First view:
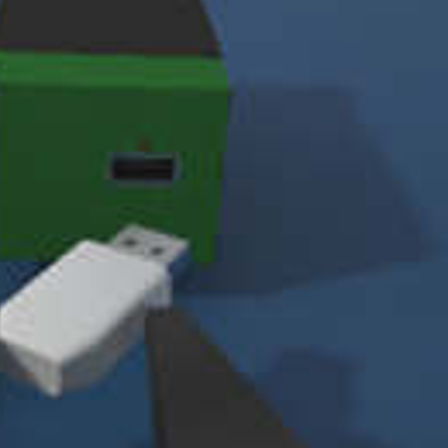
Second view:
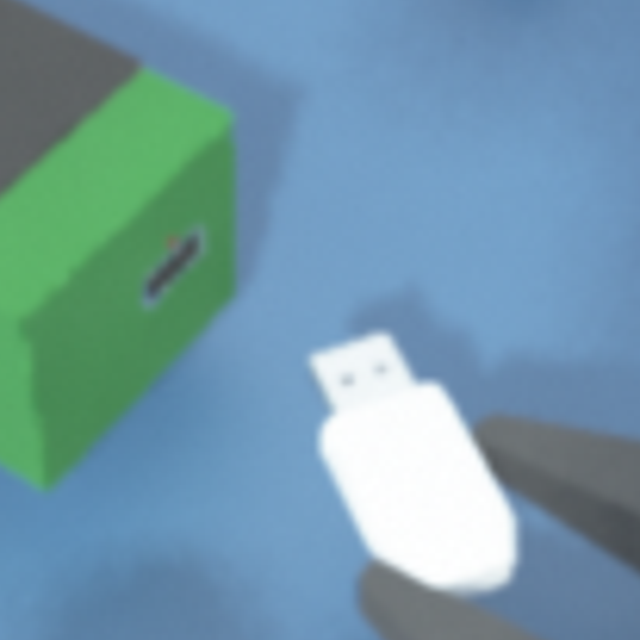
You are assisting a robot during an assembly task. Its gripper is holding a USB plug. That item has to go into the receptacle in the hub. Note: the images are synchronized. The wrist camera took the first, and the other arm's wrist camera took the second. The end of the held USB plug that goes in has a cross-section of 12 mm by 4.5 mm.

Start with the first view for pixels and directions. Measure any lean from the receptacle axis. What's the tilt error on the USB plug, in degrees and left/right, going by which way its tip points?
33° right
